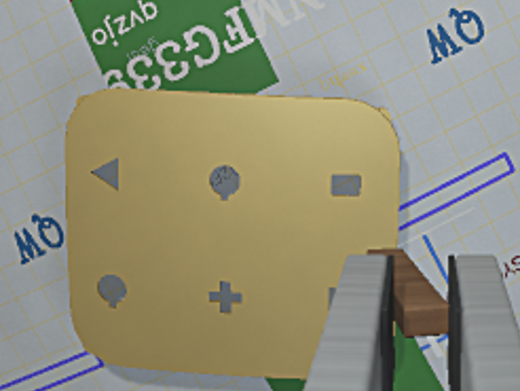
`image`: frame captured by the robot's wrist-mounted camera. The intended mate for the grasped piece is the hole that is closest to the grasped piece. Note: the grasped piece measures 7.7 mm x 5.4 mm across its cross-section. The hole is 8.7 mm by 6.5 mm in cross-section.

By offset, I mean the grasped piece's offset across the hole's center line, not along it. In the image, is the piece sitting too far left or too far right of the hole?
Right
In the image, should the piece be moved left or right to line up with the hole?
Left
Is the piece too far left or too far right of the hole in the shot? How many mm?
Right, 7.1 mm
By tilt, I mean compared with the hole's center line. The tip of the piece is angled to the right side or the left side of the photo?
It is angled to the left side.
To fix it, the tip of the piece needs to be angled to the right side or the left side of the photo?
It needs to be angled to the right side.
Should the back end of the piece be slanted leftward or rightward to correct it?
It should be slanted leftward.
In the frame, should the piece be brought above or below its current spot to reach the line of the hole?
Above
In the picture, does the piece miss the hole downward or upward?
It misses downward in the picture.
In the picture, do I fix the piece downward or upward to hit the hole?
Fix it upward in the picture.
